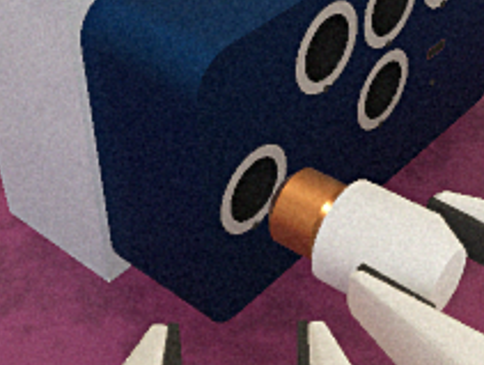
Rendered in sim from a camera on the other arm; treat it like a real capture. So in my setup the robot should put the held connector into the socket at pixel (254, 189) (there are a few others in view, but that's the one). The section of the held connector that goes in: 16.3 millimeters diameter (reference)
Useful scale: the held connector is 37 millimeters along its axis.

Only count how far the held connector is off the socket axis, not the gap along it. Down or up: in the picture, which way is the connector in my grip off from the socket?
up
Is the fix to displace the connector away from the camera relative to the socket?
Yes
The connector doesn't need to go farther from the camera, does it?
Yes, it does.
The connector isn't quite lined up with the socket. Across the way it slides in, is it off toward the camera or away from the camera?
toward
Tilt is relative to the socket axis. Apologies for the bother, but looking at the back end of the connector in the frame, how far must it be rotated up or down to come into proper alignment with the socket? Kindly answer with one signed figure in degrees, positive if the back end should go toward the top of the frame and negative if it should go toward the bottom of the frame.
-2°
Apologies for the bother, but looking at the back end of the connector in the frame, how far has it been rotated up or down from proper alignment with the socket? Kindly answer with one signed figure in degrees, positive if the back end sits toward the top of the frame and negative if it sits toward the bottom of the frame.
+2°
